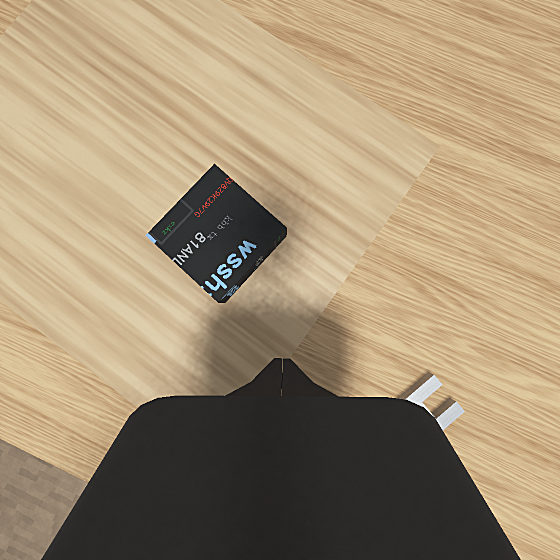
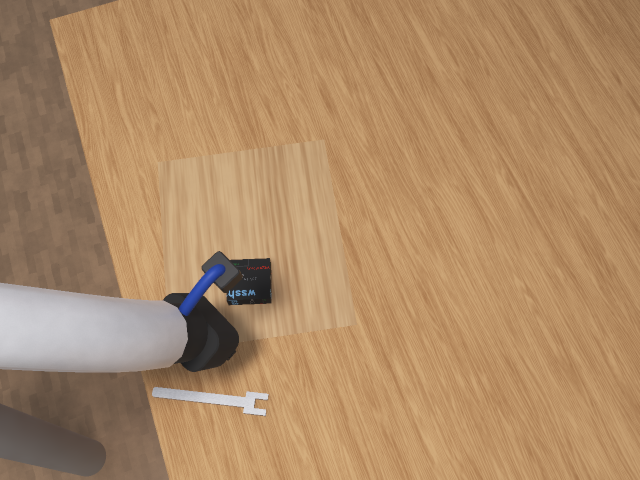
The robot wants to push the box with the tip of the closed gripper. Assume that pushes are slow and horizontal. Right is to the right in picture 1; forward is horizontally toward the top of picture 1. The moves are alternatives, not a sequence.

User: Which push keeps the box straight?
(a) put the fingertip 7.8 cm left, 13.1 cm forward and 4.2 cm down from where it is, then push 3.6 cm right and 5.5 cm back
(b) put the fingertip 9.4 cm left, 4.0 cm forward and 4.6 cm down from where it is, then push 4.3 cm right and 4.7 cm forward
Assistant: (a)

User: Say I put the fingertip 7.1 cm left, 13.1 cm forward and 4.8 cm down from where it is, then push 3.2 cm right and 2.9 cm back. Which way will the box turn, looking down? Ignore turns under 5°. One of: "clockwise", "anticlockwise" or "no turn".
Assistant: clockwise

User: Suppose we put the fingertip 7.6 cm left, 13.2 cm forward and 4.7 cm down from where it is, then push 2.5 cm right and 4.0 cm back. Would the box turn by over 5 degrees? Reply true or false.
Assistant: false
